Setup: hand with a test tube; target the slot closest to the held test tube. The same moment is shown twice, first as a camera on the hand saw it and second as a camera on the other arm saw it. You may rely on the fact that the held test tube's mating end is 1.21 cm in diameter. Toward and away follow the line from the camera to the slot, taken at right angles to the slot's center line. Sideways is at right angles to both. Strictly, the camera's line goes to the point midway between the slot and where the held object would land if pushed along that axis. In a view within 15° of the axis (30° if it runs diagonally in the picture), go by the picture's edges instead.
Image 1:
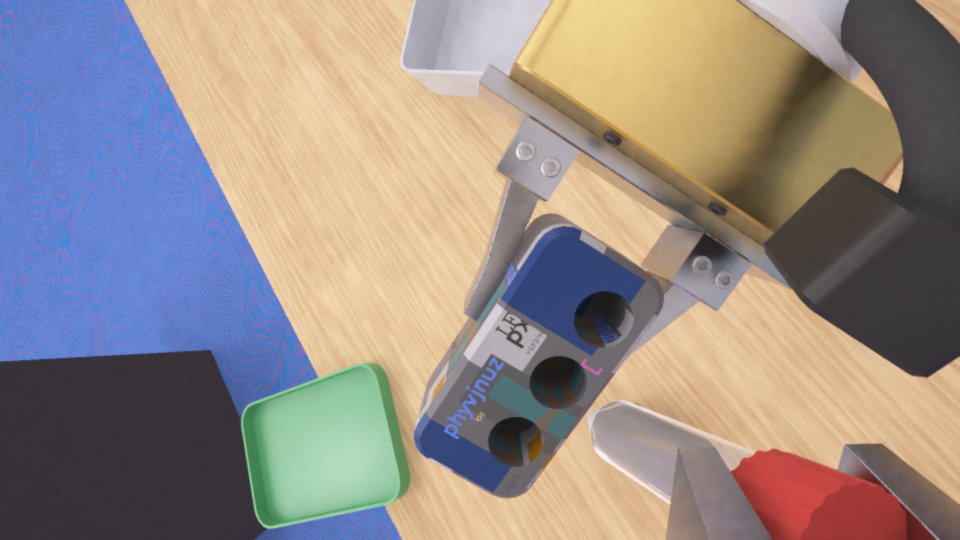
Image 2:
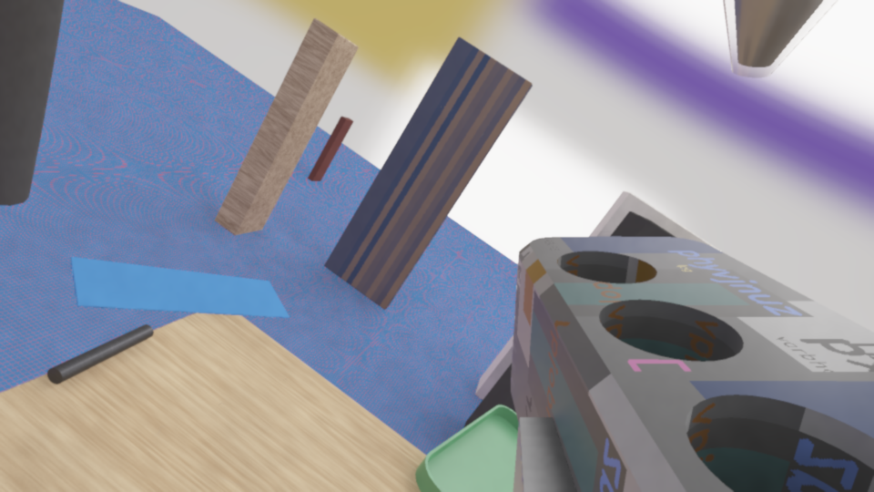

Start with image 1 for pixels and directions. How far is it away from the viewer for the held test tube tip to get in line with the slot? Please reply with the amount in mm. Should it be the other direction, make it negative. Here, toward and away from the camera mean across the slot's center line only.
4

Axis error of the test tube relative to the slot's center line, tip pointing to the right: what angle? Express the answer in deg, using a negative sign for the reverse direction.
-19

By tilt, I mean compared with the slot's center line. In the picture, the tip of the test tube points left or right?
left

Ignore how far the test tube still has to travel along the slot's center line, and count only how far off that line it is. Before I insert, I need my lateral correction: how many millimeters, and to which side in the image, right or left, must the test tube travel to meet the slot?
5 mm, left

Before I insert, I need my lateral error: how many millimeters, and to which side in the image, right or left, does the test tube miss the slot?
5 mm, right

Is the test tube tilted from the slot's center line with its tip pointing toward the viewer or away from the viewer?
Away

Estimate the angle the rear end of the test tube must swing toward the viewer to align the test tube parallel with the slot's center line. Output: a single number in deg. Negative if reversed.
-10
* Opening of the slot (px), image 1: [558, 382]
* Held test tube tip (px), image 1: [594, 418]
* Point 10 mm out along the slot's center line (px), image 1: [563, 400]
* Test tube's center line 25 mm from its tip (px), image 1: [662, 454]
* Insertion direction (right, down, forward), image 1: [0.01, -0.22, 0.98]
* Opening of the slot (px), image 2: [667, 326]
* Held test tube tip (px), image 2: [751, 72]
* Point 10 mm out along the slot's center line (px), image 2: [680, 248]
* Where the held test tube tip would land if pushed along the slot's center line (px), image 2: [695, 354]
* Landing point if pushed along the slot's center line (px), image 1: [572, 364]

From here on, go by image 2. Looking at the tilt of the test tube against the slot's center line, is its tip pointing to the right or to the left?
Left

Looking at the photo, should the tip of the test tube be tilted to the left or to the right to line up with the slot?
To the right.

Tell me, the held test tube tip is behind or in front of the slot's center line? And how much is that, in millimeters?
In front, 6 mm

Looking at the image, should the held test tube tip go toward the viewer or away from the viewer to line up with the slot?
Away
